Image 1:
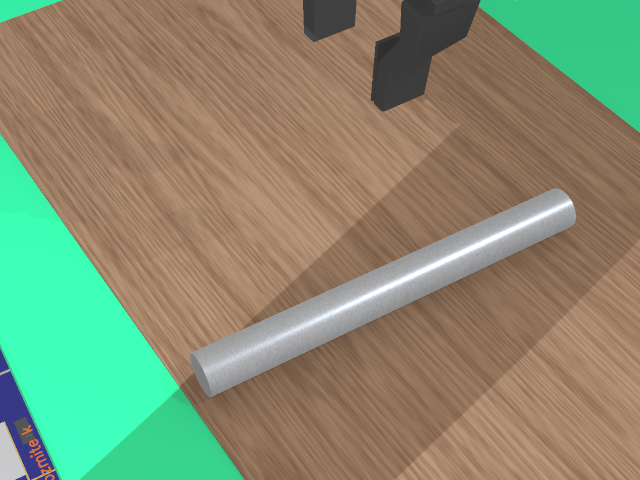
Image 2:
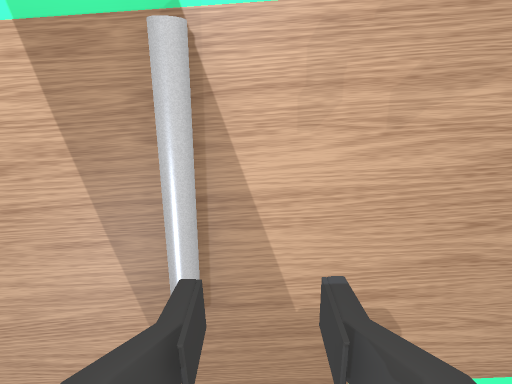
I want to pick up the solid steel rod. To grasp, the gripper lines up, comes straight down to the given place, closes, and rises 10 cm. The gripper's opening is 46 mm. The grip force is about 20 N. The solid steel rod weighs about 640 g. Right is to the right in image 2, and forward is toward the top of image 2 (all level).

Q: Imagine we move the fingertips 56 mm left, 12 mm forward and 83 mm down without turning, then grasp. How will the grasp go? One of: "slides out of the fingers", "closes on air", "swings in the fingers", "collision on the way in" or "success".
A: closes on air

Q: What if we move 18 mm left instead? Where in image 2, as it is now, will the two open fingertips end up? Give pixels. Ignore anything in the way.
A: (160, 303) and (275, 301)

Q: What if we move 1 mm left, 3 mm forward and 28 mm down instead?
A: (211, 258) and (307, 256)

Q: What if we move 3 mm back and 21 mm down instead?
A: (212, 278) and (311, 277)

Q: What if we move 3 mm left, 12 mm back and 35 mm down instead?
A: (209, 277) and (298, 275)

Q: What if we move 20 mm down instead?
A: (211, 273) and (311, 272)

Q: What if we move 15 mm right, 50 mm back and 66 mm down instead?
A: (247, 299) and (318, 298)

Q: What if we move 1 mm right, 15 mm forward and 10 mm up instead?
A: (201, 287) and (332, 284)
